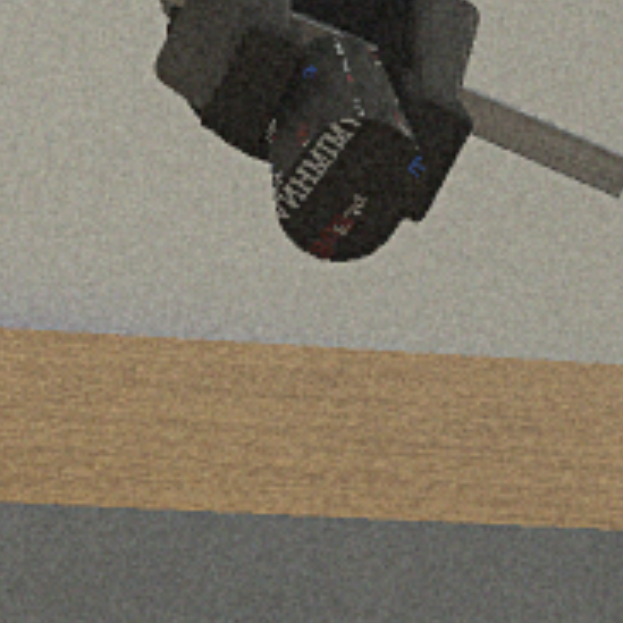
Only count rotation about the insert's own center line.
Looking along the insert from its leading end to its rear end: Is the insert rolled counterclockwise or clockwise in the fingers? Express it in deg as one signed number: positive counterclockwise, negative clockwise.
-9
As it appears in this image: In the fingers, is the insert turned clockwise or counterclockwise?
clockwise
